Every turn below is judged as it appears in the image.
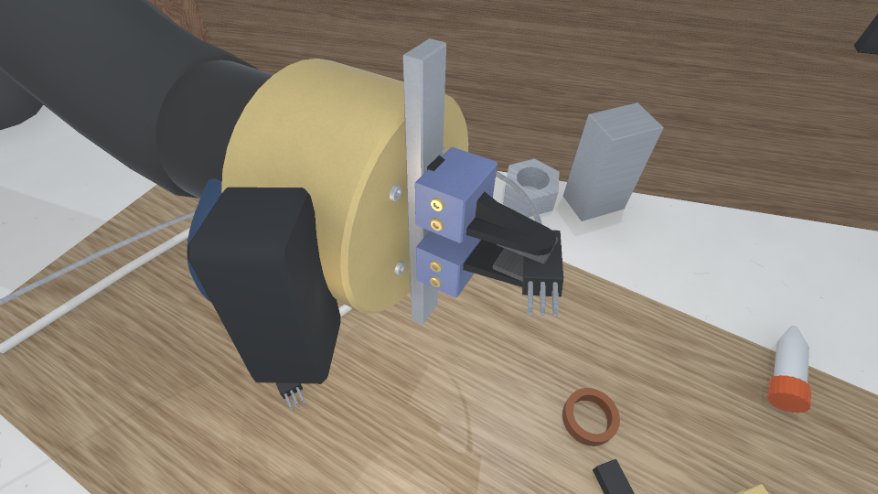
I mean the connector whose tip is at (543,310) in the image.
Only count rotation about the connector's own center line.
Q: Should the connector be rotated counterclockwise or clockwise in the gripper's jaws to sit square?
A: Clockwise
